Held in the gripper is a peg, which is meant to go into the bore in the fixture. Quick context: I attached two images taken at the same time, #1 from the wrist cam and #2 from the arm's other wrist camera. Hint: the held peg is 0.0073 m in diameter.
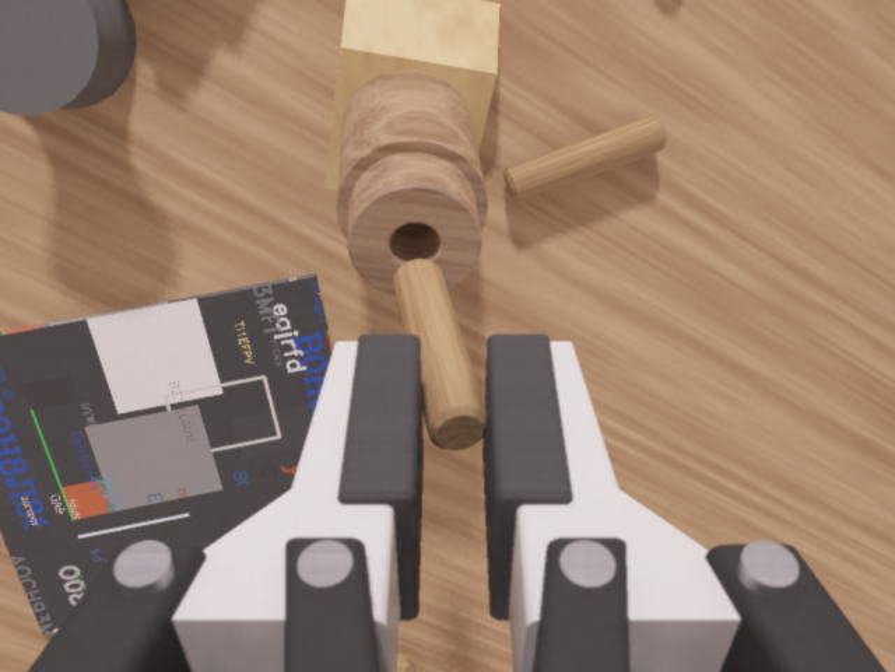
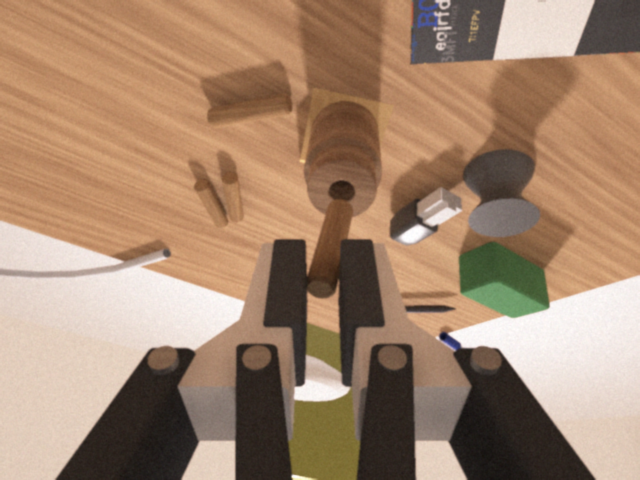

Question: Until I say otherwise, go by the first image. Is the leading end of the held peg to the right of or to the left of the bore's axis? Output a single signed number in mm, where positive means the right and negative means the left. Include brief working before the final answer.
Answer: Tip at (417, 277), bore at (415, 245)
Gap along the axis ≈ 8.6 mm
Pushed straight in, it lands at (415, 245)
Its miss has a component of 0.0 px to the right
Scale that way ≈ 6.47 px/mm
Offset = 0.0 / 6.47 = 0.0 mm
Answer: 0.0
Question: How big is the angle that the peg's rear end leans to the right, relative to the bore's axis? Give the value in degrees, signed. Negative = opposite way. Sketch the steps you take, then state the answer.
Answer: Tip at (417, 277)
30 mm back along its center line: (456, 420)
If it were straight, that would be at (427, 423)
The difference has a component of 29.6 px to the right
At about 8.4 px/mm, that's 29.6 / 8.4 = 3.5 mm
Its rear end leans asin(3.5 / 30) = 7° that way, so its tip points to the left
Answer: +7
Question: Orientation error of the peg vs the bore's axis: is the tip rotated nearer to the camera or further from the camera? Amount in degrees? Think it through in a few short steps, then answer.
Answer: If it were straight, the peg would be seen about 35° from end-on
It's seen about 36° from end-on
Its rear end leans 36 - 35 = 1° further from the camera, so its tip points nearer to the camera
Answer: nearer, 1°
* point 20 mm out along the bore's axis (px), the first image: (420, 326)
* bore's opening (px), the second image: (341, 191)
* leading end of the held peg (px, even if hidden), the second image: (340, 208)
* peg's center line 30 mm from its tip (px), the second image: (321, 283)
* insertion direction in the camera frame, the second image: [0.07, -0.64, 0.77]
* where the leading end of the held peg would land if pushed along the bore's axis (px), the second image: (341, 191)
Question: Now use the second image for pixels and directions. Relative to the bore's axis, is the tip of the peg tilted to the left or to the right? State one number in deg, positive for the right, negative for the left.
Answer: +7
